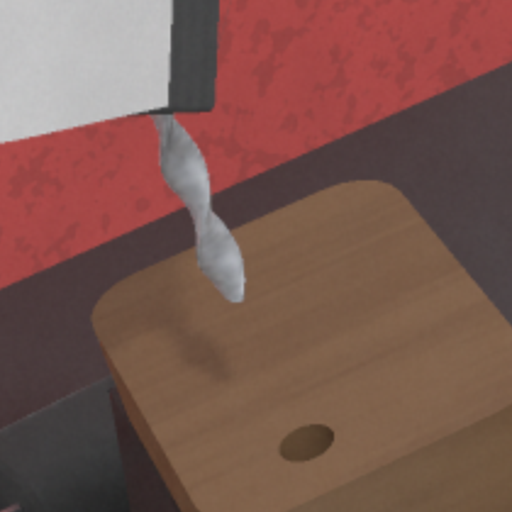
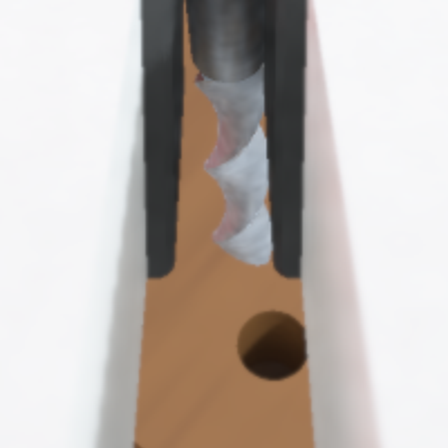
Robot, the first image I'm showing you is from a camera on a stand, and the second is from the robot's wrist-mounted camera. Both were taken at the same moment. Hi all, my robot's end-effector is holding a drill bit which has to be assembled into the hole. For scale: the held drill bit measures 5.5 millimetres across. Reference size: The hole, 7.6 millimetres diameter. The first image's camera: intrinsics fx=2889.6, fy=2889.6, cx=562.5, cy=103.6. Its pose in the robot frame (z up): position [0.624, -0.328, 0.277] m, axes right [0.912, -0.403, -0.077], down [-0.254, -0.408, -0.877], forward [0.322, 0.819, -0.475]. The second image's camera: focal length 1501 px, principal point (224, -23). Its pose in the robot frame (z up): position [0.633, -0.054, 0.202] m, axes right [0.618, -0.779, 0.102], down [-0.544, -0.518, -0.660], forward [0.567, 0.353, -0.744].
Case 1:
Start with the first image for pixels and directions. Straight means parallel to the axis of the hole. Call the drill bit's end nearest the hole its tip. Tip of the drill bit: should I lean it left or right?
Left.

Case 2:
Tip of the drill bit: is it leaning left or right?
Right.

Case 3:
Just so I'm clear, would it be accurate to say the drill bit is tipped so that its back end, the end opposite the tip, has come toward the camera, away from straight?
No

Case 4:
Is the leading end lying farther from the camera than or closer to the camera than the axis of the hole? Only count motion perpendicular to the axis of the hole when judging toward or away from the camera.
farther

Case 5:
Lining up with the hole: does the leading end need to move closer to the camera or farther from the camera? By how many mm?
closer, 2.4 mm
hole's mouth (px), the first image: (306, 443)
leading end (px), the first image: (232, 293)
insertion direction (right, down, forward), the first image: [0.23, 0.82, 0.52]
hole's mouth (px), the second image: (273, 345)
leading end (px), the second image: (242, 247)
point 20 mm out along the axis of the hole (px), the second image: (278, 267)
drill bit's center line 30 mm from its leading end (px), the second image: (230, 79)
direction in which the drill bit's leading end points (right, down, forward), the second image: [0.04, 0.56, 0.83]
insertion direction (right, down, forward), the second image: [0.00, 0.56, 0.83]
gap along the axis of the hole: 24.3 mm
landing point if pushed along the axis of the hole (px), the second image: (240, 344)
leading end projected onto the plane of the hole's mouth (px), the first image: (285, 439)
